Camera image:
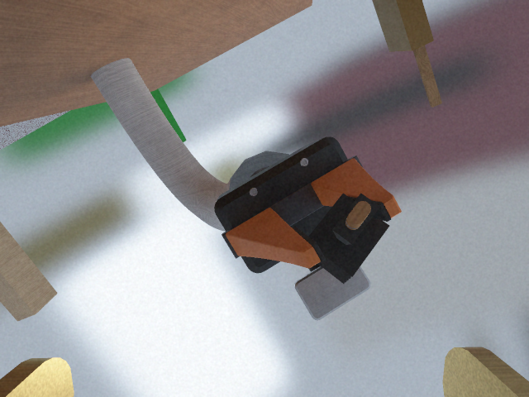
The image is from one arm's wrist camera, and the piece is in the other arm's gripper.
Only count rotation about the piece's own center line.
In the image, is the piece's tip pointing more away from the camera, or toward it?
toward
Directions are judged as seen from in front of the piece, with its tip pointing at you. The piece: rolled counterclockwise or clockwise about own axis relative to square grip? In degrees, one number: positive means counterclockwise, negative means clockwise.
21
